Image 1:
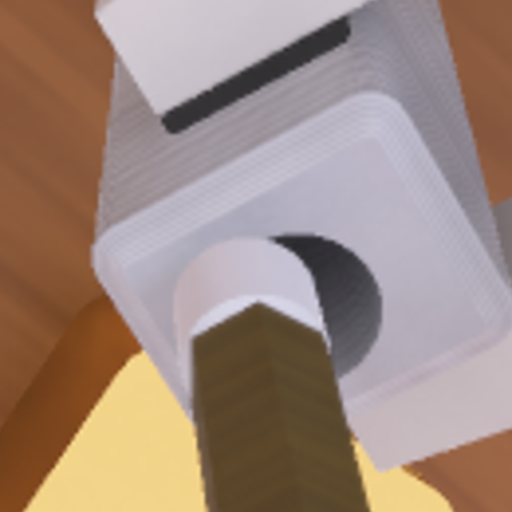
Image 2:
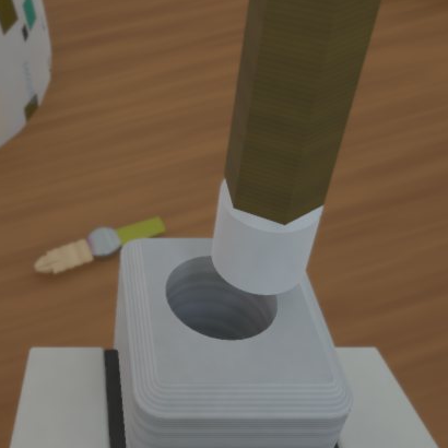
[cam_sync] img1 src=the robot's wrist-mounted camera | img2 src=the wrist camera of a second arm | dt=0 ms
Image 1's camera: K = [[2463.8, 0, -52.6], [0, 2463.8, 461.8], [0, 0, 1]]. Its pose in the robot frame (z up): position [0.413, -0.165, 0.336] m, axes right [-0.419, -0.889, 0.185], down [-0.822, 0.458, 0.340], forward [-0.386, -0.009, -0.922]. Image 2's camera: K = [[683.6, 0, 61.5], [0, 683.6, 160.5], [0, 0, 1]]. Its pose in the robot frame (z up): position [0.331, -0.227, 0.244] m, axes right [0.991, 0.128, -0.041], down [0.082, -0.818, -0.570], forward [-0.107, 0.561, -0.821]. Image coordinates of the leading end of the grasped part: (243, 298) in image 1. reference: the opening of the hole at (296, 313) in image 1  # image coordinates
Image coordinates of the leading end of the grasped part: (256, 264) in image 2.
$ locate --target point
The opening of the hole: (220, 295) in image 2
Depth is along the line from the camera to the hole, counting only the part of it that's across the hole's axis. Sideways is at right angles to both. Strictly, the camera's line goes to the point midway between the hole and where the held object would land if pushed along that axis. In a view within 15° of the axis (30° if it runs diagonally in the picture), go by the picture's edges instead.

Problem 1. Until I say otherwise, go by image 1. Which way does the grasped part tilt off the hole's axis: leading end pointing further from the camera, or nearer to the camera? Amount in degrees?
Nearer, 1°
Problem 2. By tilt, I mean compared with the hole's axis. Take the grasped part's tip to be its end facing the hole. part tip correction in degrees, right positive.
4
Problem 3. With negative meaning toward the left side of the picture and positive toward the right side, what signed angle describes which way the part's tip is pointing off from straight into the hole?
-4°
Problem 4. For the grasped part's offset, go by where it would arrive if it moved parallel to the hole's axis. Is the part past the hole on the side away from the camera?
No
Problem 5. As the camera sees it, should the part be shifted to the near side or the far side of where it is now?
the far side
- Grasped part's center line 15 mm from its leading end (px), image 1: (261, 392)
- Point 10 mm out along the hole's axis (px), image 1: (300, 372)
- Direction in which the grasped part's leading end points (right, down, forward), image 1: [0.02, -0.47, 0.88]
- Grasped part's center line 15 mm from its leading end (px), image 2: (277, 163)
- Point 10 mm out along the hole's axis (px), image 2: (234, 230)
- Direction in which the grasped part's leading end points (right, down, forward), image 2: [0.05, 0.76, 0.65]
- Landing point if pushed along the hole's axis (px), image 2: (252, 281)
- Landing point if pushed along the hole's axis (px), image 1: (242, 282)
